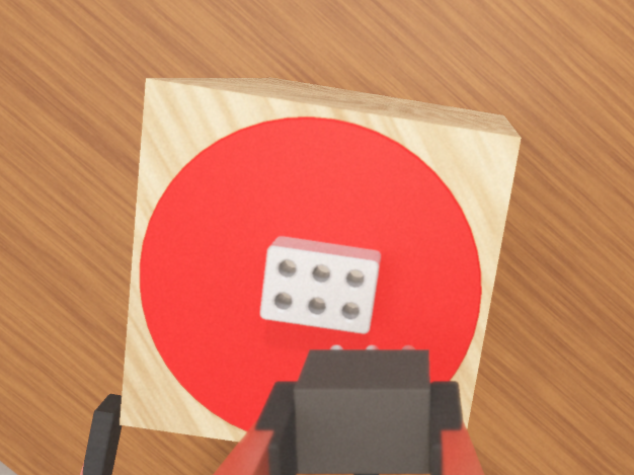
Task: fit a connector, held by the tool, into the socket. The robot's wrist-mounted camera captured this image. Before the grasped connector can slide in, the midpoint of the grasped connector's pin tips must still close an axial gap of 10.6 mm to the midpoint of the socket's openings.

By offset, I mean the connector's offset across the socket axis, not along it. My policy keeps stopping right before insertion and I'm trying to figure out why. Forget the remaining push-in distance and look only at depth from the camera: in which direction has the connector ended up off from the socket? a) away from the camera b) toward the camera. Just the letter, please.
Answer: a
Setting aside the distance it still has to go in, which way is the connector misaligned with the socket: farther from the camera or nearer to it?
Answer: Farther
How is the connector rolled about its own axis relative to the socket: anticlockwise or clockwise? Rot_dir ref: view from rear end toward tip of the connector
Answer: Anticlockwise
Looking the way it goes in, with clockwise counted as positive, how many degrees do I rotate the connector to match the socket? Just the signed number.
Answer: +9
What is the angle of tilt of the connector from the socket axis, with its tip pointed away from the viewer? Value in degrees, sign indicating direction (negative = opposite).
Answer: 0
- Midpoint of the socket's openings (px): (318, 291)
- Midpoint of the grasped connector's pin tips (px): (372, 368)
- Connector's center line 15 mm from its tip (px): (368, 398)
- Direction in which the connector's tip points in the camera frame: [0.00, -0.21, 0.98]
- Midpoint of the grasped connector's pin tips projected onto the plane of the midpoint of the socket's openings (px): (375, 350)
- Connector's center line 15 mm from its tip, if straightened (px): (368, 398)
